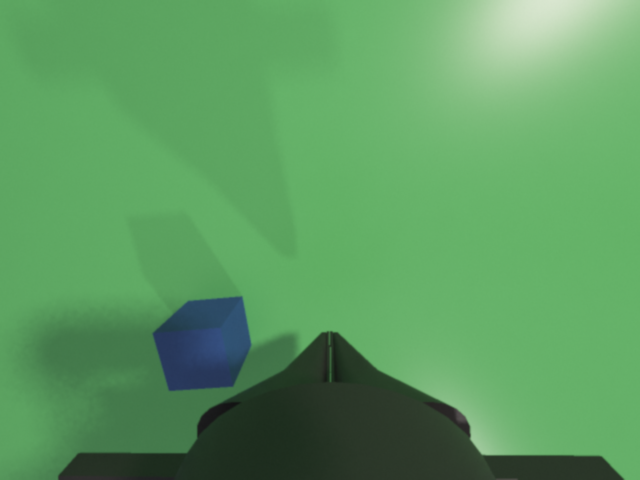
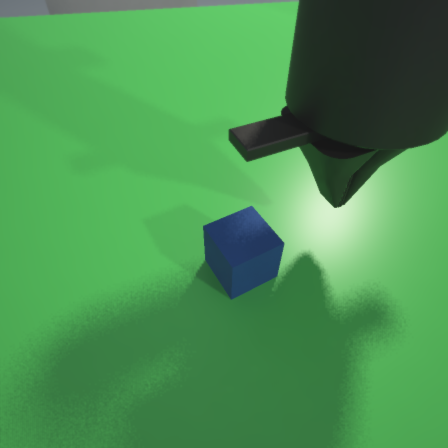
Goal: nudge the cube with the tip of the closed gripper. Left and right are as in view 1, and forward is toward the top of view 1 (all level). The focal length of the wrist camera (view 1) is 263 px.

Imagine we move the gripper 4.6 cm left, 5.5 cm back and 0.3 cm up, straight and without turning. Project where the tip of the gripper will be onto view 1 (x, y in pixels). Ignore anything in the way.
(232, 448)

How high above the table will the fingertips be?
2.8 cm

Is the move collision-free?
Yes.
